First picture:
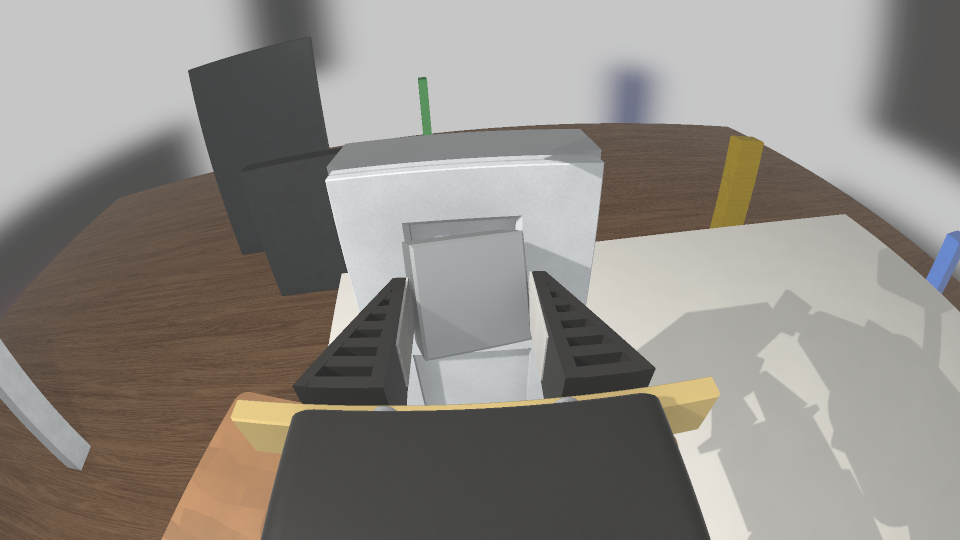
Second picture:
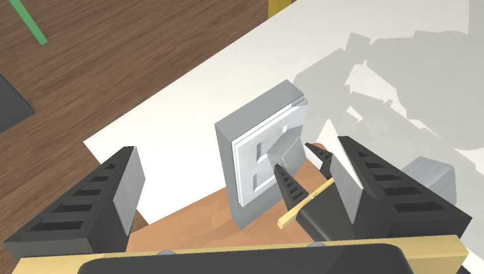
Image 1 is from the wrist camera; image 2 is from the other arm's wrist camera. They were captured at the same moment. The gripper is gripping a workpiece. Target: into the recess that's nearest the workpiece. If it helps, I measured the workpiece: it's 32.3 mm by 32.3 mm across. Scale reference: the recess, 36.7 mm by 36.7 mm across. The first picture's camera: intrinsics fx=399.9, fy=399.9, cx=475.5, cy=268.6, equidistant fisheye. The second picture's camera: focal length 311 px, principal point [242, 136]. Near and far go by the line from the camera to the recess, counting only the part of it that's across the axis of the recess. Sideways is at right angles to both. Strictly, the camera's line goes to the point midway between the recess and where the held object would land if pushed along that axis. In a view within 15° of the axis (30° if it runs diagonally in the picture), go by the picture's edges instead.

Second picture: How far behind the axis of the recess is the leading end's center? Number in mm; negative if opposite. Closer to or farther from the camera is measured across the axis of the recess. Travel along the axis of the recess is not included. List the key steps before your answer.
The second picture: leading end at [278, 153], recess at [271, 144]
The first picture: leading end at [457, 284], recess at [465, 268]
Let g be the gap along the axis, d the offset away from the second picture's camera, and s the offset to the right in the second picture
s ≈ -0.8 mm
In the second picture it looks 12.0 mm out along the axis: 0.93 g + 0.38 d = 12.0
In the first picture it looks 5.1 mm out along the axis: 0.57 g + 0.74 d - 0.35 s = 5.1
Solving: g = 14.9 mm, d = -5.0 mm
So: -5.0
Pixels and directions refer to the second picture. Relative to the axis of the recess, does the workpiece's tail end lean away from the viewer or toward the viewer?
Toward
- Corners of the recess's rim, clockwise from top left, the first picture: [408, 227], [516, 221], [515, 304], [421, 310]
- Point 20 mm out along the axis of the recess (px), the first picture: [466, 304]
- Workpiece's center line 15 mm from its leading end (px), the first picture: [469, 292]
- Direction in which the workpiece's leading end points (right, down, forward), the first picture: [-0.28, -0.11, 0.95]
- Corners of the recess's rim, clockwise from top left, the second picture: [258, 145], [285, 126], [283, 144], [258, 162]
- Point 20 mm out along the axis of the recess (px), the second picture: [283, 157]
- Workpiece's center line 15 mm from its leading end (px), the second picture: [290, 156]
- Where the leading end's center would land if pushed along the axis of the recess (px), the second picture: [269, 144]
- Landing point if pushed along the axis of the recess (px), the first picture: [457, 258]
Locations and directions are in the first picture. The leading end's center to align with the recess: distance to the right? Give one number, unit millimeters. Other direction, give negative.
3.0
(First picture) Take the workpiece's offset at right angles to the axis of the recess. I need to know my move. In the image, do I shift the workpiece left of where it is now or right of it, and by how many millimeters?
Right of it, 3.0 mm
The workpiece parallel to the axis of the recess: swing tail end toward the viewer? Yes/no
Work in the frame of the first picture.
No
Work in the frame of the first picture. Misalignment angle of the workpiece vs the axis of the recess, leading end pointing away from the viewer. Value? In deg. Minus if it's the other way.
28
